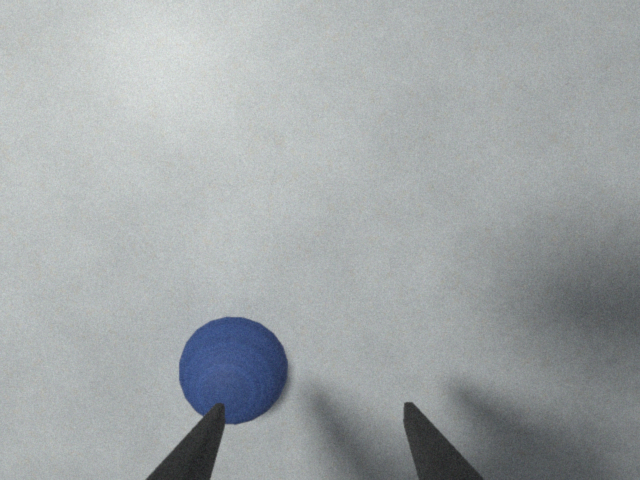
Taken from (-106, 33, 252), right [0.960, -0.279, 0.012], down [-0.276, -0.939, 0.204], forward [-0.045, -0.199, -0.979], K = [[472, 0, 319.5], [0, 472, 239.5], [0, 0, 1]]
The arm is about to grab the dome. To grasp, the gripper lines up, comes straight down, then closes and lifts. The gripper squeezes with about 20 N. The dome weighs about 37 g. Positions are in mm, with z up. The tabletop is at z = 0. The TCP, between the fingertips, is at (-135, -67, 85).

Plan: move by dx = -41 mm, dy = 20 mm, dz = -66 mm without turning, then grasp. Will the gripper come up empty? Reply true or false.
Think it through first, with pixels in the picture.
Open fingertips: (162, 329) and (296, 329)
Their height above the table: 18 mm
Way in: clear.
Between the pads: nothing. They close 1 mm to the side of it.
Answer: true

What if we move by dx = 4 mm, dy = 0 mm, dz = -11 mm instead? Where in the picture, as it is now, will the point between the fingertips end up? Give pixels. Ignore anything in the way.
(324, 395)
